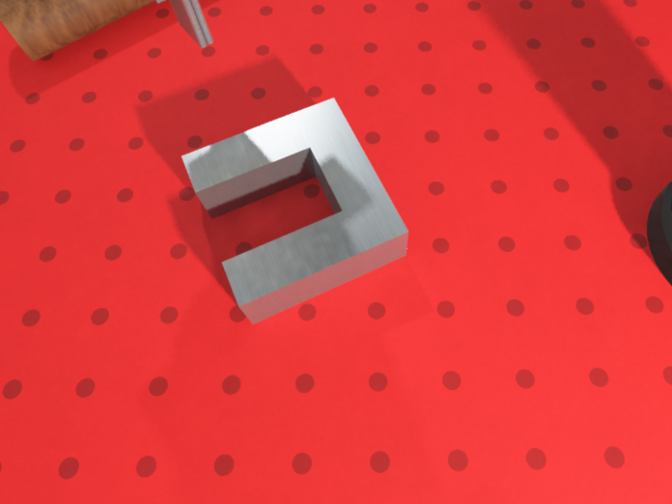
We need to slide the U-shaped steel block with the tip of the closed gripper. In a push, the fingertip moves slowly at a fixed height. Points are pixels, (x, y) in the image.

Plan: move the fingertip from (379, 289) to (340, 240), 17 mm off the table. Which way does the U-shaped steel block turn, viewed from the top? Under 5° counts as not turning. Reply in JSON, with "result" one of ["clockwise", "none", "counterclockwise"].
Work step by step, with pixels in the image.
In the image, it goes mostly up.
The center of mass is at (305, 202).
The push's line passes through the center of mass.
Pushing up, through the center of mass, slides it with almost no turn.
Answer: {"result": "none"}
